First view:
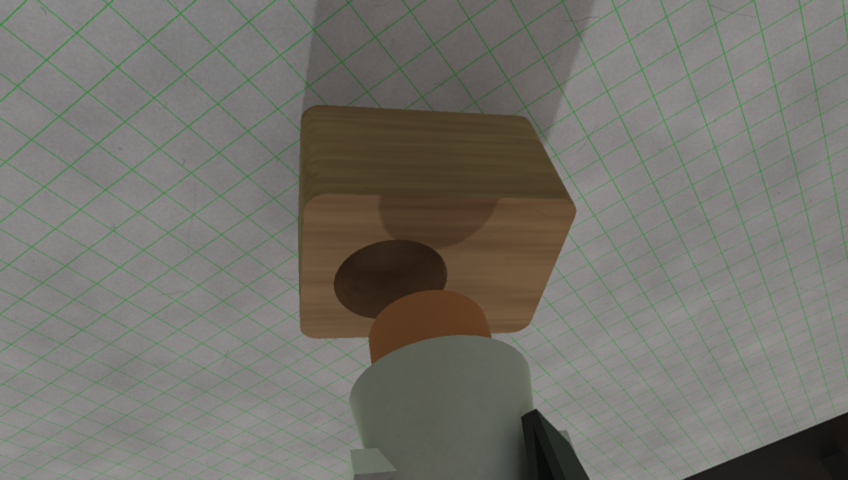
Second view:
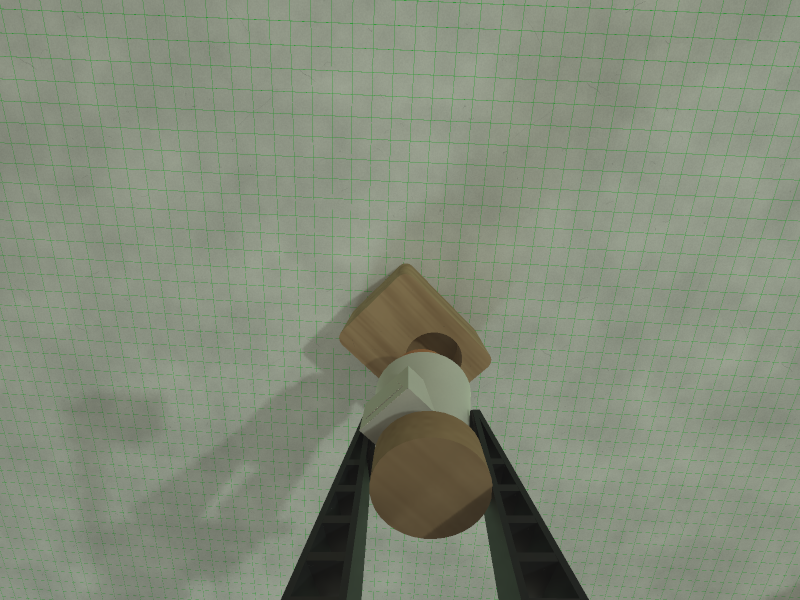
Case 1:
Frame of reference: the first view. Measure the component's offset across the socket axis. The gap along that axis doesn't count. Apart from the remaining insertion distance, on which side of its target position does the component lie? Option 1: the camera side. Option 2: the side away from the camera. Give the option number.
1

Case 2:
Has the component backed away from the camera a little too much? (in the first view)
No

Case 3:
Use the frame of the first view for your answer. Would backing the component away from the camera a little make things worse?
No

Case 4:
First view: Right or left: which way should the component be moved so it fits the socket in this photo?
left

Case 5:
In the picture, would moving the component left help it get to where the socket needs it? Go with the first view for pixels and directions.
Yes

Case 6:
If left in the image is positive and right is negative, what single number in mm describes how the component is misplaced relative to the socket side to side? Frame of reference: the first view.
-7 mm
